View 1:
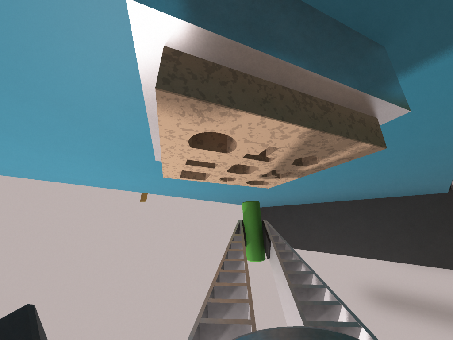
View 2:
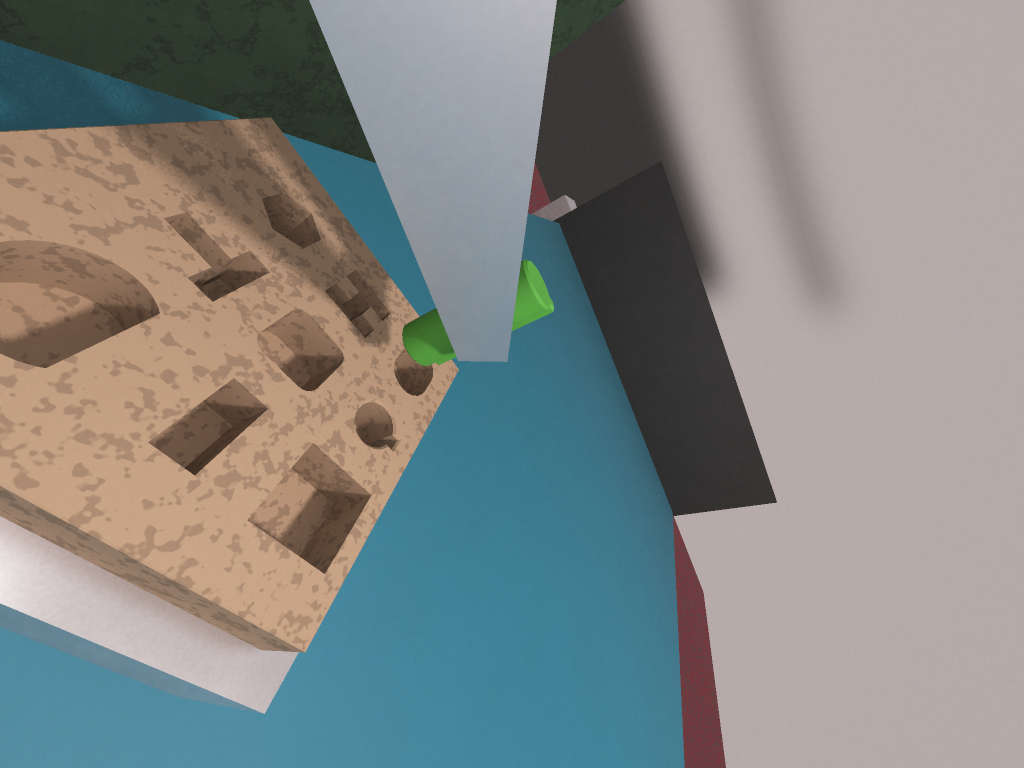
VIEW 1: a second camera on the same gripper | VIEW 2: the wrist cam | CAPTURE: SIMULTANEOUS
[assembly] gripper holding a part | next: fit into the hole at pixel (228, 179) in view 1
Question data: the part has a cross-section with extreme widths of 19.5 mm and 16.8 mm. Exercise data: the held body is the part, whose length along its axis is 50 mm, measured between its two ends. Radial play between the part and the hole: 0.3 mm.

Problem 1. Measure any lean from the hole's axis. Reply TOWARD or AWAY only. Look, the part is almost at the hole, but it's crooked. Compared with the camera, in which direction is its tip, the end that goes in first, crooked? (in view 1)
TOWARD
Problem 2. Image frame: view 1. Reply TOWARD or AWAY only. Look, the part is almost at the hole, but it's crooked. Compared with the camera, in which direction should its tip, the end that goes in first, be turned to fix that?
AWAY
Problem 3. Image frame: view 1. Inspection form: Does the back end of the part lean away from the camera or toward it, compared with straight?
The back end leans 2° away from the camera.
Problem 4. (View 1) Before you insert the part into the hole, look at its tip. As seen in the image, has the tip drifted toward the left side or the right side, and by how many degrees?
The left side, 4 degrees
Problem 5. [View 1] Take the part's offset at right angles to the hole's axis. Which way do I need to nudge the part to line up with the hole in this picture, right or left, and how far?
Left, 22.5 mm
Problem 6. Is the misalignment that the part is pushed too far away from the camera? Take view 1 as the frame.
No
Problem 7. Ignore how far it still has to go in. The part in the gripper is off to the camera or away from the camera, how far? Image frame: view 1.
To the camera, 6.6 mm.
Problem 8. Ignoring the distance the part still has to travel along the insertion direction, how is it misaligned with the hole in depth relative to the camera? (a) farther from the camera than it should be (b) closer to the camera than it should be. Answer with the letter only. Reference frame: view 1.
b
